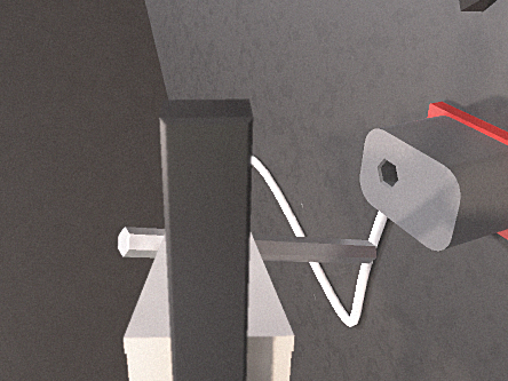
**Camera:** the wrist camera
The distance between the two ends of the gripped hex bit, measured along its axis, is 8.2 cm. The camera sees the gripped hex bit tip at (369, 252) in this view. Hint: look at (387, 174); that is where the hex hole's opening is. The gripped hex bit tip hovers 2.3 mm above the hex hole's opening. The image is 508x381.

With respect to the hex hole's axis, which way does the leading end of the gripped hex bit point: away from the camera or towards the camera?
away

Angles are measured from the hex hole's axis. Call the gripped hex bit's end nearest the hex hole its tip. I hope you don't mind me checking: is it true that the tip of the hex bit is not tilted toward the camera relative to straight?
Yes

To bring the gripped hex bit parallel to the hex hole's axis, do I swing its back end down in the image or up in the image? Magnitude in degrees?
14° down

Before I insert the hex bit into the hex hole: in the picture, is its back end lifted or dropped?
Lifted

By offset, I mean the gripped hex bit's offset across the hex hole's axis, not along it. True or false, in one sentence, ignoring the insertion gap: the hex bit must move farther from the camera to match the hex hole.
False, it must not move farther from the camera.

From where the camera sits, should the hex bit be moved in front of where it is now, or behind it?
in front
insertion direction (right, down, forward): [0.91, -0.18, 0.38]
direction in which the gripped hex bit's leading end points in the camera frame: [0.86, 0.12, 0.50]
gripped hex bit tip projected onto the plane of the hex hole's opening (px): (375, 250)
